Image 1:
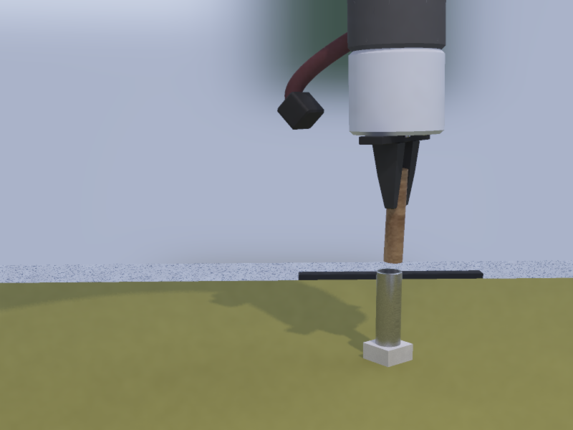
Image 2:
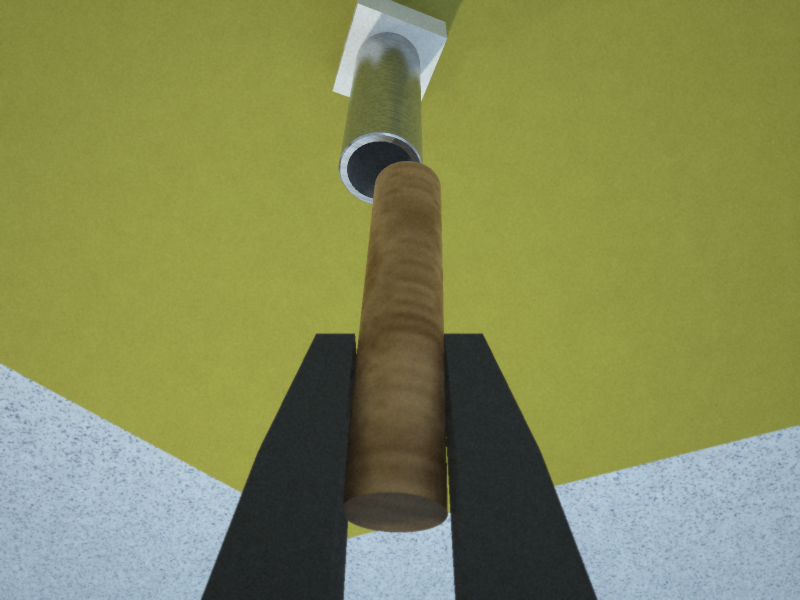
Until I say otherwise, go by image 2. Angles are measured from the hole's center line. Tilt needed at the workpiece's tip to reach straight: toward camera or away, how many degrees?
Away, 3°
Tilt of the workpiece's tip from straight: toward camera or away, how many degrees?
Toward, 3°
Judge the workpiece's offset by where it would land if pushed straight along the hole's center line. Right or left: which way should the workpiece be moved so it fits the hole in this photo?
left
